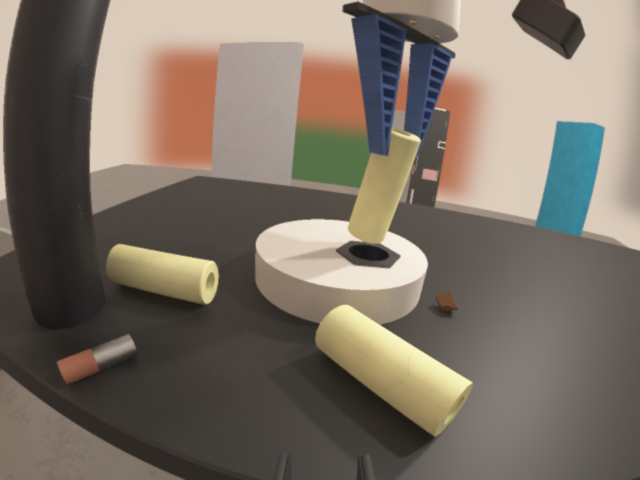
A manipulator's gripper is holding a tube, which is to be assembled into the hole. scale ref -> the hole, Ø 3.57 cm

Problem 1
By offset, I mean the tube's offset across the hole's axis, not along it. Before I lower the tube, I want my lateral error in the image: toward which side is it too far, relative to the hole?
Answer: The left.

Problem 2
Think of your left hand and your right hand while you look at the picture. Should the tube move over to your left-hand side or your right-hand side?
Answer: It should move over to the right-hand side.

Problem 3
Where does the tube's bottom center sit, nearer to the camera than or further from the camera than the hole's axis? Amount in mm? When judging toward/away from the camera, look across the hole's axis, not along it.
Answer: Can't tell exactly from this view: probably between 0.0 mm and 11.0 mm further. I'd look again from closer, or from another side.

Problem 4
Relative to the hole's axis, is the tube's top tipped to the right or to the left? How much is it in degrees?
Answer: right, 10°

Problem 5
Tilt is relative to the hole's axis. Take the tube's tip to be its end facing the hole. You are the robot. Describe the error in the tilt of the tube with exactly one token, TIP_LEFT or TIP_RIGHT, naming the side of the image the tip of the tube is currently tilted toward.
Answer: TIP_LEFT

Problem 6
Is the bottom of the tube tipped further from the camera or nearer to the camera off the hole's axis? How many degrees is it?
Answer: further, 8°

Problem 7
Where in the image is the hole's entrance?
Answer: (369, 252)

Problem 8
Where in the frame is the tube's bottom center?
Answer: (366, 232)

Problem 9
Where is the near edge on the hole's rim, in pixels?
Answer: (367, 260)

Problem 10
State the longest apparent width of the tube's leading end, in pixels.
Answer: 38 px

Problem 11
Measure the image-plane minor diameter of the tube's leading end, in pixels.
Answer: 17 px

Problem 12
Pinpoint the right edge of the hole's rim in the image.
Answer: (389, 255)

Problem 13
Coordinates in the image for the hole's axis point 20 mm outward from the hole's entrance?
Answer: (372, 230)

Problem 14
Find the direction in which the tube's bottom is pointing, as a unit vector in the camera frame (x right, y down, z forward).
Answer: [-0.24, 0.83, 0.50]

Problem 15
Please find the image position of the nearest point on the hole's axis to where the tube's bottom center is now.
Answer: (371, 235)

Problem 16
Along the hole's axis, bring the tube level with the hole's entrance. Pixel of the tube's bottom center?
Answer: (363, 249)

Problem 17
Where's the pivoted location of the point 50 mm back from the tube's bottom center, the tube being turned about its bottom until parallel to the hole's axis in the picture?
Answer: (374, 175)
